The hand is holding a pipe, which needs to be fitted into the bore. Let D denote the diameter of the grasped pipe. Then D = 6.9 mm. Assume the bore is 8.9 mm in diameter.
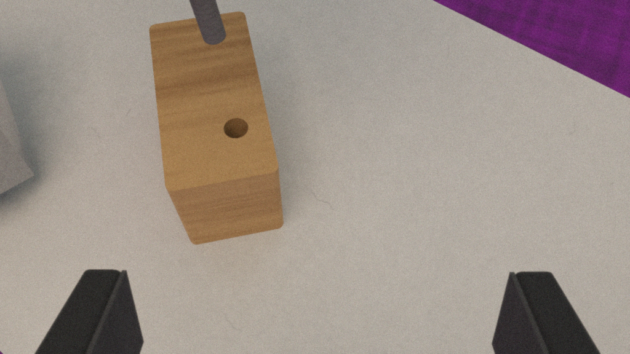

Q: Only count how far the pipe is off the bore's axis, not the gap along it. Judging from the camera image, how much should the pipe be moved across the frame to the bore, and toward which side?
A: 1 mm toward the right

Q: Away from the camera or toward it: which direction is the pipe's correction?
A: Toward the camera.

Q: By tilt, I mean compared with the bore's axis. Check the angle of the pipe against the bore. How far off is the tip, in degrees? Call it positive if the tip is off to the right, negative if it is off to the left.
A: +5°

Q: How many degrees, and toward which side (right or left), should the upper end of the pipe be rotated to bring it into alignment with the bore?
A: 5° to the right
